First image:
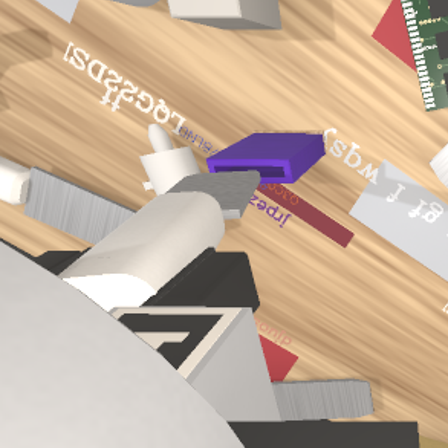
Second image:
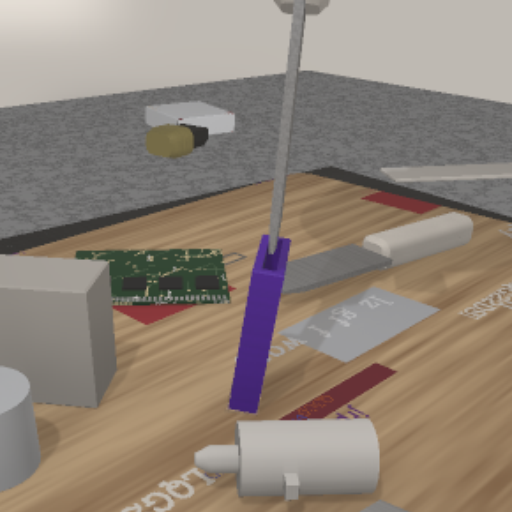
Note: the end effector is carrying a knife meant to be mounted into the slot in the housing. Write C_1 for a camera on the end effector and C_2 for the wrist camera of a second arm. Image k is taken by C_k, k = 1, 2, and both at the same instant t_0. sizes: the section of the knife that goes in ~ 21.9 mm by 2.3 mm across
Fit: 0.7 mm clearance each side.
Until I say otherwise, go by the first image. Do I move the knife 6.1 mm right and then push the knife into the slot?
Not yet. Swing the knife's tail end 16° left and 4° down in the image, pivoting on its tip. Then make that move, and push it straight in.
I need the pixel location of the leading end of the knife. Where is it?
(227, 173)
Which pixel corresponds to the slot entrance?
(249, 171)
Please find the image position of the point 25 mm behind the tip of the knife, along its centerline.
(213, 189)
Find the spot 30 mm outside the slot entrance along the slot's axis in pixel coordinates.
(208, 200)
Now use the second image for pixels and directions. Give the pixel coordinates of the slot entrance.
(272, 253)
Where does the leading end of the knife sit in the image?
(272, 250)
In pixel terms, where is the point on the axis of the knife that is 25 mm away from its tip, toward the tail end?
(284, 147)
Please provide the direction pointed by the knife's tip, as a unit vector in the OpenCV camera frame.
[-0.08, 0.94, 0.32]
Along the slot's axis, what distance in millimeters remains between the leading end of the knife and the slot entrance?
3.1 mm
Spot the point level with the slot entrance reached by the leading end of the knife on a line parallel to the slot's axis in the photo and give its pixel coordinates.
(270, 261)
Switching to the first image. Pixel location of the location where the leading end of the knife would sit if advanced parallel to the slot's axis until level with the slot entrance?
(231, 171)
